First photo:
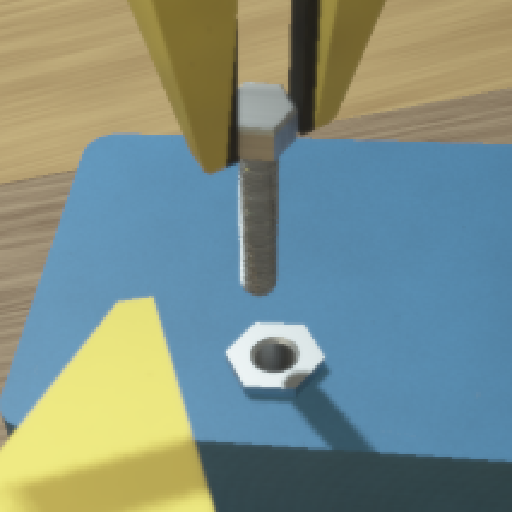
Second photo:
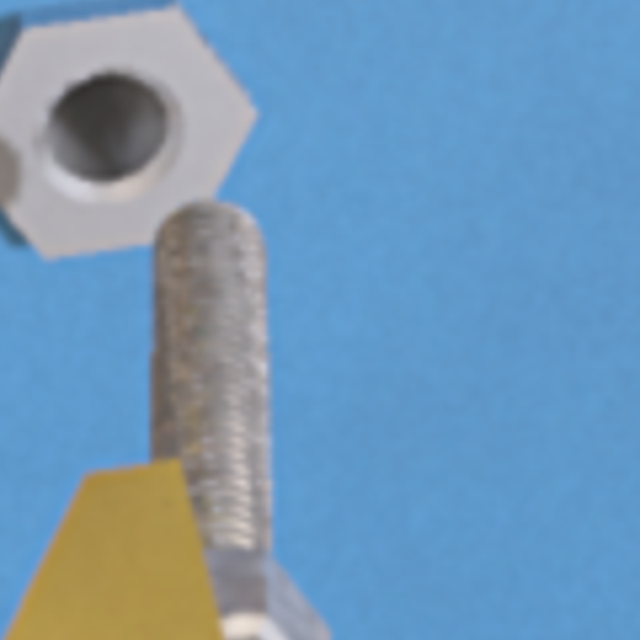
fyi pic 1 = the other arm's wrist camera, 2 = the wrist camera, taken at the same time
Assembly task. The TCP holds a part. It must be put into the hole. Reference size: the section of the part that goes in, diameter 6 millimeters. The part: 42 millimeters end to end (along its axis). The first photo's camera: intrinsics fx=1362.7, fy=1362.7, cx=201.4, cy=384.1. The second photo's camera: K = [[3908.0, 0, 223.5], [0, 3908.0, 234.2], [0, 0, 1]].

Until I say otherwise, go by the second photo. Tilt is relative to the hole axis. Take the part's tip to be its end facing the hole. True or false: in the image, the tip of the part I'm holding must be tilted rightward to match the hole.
False

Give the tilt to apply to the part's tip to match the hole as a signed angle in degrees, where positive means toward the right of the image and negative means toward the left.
-10°

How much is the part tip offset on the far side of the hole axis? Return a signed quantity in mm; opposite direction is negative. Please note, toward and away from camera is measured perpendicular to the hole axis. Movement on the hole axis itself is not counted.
-0.1

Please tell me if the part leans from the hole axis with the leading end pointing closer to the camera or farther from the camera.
Farther

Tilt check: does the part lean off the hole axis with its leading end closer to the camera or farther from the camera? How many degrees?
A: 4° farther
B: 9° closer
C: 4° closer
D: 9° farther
A
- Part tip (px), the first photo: [258, 282]
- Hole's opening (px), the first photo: [274, 354]
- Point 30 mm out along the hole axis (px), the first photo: [265, 221]
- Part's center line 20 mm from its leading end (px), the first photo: [258, 205]
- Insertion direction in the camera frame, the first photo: [0.09, 0.67, 0.74]
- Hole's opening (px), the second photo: [109, 135]
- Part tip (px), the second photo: [209, 244]
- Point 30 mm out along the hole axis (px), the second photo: [212, 418]
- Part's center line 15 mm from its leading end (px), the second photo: [209, 393]
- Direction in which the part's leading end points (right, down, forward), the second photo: [0.00, -0.49, 0.87]
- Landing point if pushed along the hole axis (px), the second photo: [158, 114]
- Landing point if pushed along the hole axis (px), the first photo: [263, 345]

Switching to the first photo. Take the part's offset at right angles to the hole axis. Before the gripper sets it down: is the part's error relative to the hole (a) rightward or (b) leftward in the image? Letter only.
b

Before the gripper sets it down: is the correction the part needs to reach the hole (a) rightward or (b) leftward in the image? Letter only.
a
